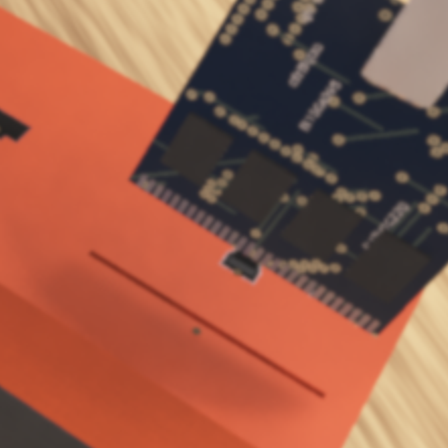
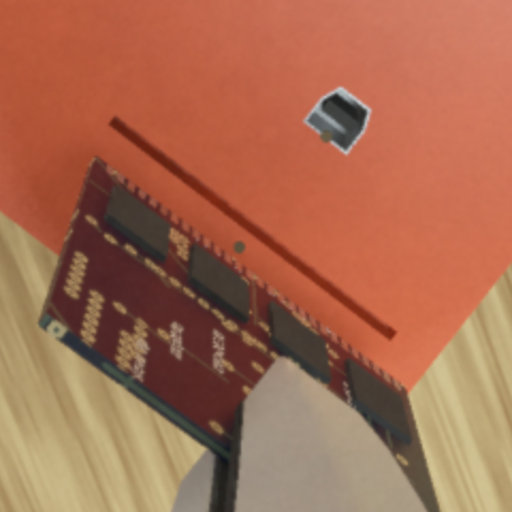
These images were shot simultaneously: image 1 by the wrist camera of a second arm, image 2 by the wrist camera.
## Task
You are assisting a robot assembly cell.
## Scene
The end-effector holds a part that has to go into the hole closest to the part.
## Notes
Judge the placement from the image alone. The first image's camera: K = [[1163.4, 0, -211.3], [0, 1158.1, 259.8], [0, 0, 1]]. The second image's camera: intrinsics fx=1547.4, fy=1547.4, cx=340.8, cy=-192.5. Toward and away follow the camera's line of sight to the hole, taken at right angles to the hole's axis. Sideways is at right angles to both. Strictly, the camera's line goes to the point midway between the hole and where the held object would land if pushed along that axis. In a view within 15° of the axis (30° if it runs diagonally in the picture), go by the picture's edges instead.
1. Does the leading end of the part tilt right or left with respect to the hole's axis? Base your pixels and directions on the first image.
left
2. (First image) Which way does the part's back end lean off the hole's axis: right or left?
right
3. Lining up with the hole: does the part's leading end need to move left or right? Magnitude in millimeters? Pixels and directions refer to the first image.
0.0 mm
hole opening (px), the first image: (203, 321)
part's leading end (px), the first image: (248, 255)
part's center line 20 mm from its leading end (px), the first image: (297, 192)
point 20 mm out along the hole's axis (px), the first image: (240, 266)
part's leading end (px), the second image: (249, 275)
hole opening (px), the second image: (253, 228)
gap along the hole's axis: 23.7 mm
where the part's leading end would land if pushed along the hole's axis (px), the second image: (254, 228)
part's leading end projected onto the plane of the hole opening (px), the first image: (203, 321)
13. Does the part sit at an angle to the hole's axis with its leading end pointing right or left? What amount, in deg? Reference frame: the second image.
2.9 deg left
